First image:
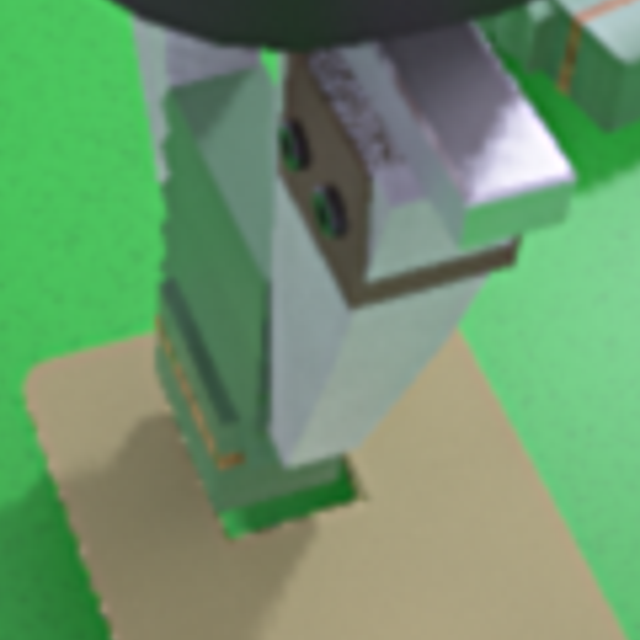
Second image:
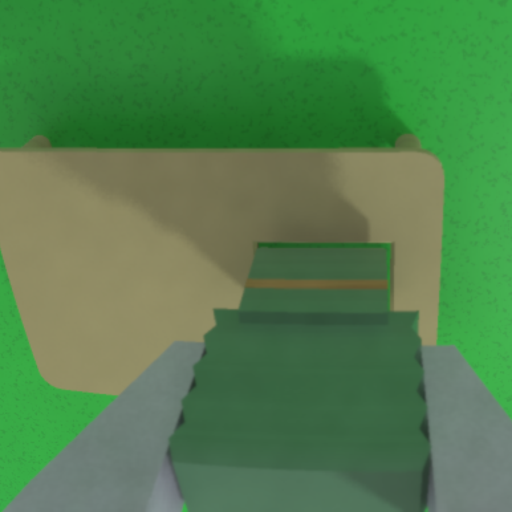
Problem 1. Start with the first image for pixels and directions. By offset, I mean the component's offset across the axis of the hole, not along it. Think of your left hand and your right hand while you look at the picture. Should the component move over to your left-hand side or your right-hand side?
It should move over to the right-hand side.
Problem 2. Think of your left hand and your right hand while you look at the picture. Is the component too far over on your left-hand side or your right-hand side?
It's too far over on the left-hand side.
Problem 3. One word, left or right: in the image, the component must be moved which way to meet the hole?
right
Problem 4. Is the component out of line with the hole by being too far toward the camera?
Yes
